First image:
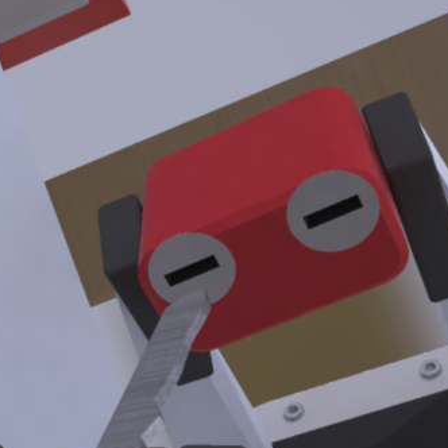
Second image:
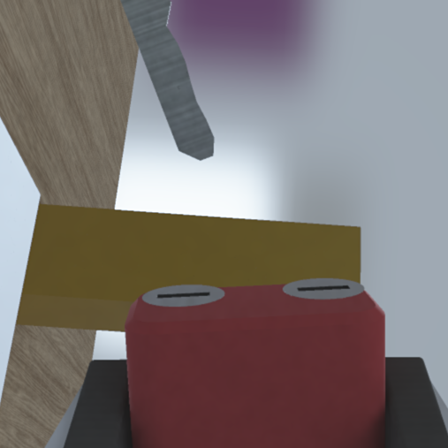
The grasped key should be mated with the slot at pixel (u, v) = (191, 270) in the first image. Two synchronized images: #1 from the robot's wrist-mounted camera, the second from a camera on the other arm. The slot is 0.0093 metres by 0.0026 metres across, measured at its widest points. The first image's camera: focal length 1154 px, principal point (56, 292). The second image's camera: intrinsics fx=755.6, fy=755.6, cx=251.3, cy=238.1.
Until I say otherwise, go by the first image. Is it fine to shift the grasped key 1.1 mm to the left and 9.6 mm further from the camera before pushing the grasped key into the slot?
No. Swing the grasped key's rear end 16.6° to the right and 7.9° nearer to the camera, pivoting on its tip. Then make that move, and push it straight in.

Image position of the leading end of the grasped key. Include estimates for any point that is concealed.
(198, 294)

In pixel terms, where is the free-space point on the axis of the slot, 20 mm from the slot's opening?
(191, 337)

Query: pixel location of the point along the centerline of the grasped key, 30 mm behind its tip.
(131, 438)

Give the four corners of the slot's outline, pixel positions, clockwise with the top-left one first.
(163, 275), (213, 254), (220, 266), (170, 287)

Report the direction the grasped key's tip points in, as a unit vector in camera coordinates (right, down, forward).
[0.37, -0.61, 0.70]

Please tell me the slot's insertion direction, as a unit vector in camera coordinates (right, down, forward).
[0.10, -0.52, 0.85]

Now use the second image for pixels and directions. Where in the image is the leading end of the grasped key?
(206, 158)

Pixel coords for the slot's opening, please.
(183, 295)

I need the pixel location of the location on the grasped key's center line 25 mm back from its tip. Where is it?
(155, 23)

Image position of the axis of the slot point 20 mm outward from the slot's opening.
(177, 182)

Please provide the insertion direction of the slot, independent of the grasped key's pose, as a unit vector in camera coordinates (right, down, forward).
[0.03, 0.98, 0.19]

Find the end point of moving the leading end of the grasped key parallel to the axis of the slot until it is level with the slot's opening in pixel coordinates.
(212, 282)

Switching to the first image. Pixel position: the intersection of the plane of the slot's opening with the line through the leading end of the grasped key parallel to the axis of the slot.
(198, 219)

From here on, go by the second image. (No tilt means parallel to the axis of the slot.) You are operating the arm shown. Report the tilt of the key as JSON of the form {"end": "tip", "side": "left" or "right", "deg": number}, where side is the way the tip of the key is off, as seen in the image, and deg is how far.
{"end": "tip", "side": "right", "deg": 18.4}

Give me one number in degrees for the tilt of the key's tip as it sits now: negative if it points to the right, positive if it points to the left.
-18.4°

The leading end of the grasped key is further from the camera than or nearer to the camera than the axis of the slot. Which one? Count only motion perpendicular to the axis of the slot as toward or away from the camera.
further

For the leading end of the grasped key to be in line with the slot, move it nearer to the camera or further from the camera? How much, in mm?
nearer, 8.1 mm
